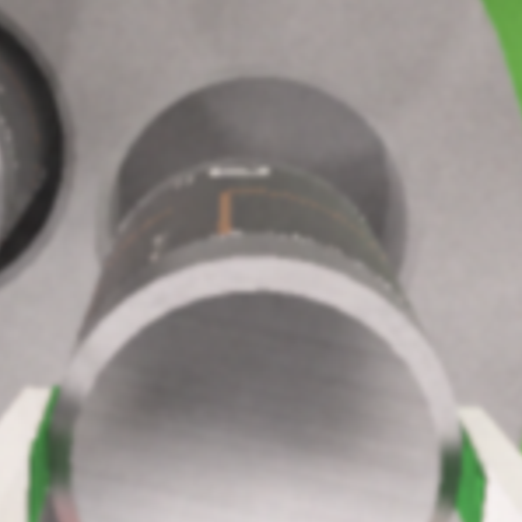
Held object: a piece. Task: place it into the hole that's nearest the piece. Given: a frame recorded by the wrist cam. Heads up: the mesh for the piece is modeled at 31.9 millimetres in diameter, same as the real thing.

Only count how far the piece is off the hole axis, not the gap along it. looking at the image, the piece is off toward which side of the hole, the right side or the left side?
the left side
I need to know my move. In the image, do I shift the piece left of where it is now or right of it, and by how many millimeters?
Right of it, 2.1 mm
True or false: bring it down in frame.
False
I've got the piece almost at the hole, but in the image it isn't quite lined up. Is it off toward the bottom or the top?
bottom
